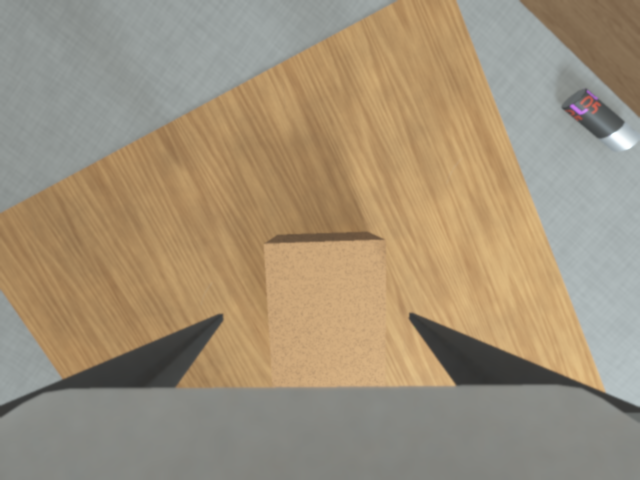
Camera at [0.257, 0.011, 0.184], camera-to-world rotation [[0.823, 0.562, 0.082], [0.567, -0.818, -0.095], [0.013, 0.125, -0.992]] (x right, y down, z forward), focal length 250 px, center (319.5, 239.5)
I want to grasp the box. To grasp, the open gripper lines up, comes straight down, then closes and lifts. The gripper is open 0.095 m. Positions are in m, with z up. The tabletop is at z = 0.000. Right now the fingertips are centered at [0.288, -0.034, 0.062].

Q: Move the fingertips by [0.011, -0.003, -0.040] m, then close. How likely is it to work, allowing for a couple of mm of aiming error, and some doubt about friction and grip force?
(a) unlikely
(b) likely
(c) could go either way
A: b

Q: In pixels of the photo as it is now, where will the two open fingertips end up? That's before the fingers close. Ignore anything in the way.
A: [257, 304] and [397, 303]

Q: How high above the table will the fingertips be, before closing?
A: 0.022 m
